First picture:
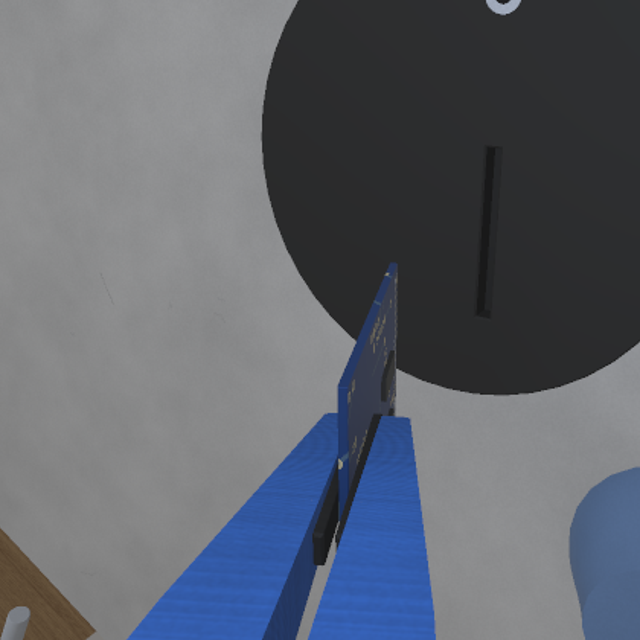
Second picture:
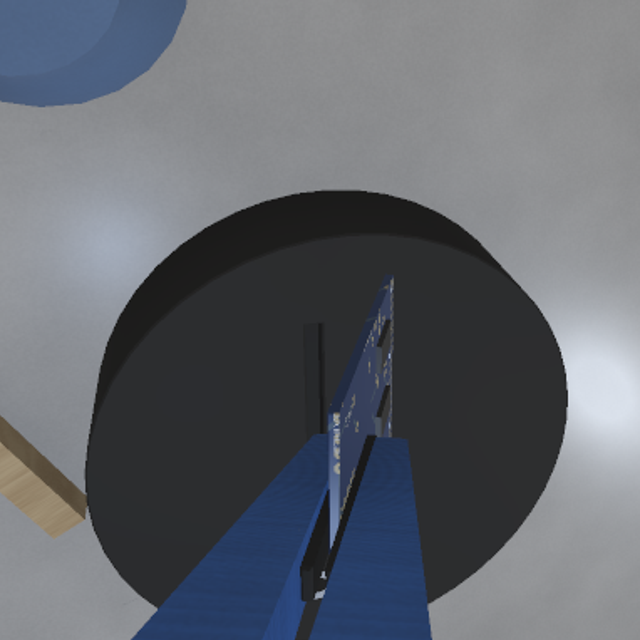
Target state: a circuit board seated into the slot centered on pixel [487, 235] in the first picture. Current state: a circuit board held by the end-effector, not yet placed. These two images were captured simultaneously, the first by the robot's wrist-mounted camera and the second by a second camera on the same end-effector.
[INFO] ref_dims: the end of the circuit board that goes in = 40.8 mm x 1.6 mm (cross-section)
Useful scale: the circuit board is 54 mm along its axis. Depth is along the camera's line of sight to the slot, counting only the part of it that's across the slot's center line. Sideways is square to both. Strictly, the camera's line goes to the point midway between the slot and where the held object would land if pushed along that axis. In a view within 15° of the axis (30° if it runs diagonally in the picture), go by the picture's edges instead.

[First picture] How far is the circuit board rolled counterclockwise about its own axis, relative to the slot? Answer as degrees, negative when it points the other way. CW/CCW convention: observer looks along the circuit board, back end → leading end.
0

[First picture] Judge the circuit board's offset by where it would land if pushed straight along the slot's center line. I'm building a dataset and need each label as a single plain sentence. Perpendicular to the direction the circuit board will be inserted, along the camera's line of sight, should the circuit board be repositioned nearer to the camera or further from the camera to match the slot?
It should be repositioned nearer to the camera.

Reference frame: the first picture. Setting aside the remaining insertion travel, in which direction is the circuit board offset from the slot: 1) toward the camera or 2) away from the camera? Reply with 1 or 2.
2

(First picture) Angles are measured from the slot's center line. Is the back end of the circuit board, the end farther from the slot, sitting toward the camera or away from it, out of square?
Toward the camera

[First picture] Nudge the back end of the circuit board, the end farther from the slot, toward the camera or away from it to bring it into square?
Away from it

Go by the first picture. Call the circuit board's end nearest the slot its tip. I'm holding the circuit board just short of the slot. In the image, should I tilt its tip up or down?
Down
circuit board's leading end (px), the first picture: (393, 346)
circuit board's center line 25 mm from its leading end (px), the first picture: (374, 405)
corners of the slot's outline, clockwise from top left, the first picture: (486, 147), (500, 149), (489, 319), (475, 316)
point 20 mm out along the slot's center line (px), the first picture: (452, 253)
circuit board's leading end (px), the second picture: (388, 365)
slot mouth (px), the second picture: (315, 404)
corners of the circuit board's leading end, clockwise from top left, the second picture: (385, 274), (393, 275), (391, 450), (383, 450)
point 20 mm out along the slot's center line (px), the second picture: (329, 454)
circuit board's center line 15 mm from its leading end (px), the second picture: (377, 402)
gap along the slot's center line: 24 mm
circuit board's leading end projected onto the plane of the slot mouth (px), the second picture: (364, 313)
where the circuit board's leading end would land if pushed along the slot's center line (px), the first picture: (440, 314)

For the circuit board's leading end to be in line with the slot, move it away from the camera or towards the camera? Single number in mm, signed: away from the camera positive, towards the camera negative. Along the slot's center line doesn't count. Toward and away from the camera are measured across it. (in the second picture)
19

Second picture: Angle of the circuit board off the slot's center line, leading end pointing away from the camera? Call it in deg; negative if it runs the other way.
10

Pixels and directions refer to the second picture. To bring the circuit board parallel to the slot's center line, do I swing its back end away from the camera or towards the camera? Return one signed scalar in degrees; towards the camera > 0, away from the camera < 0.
-10
